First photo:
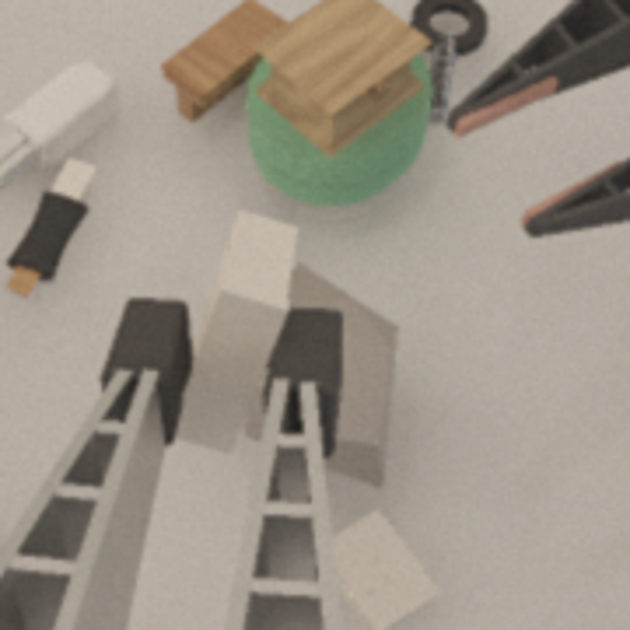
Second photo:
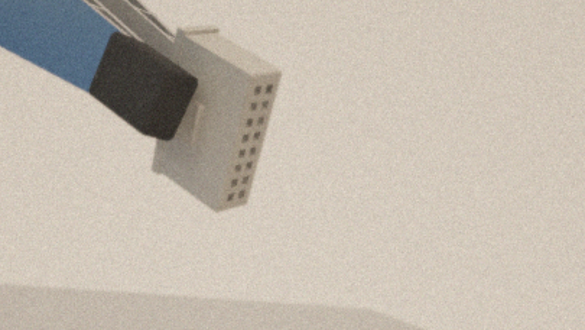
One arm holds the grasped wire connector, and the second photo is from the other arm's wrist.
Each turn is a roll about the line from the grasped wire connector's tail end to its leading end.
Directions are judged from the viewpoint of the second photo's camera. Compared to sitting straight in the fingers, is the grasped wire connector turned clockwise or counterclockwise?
counterclockwise
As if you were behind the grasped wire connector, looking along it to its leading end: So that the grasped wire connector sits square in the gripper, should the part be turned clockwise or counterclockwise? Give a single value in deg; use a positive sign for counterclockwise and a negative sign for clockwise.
18
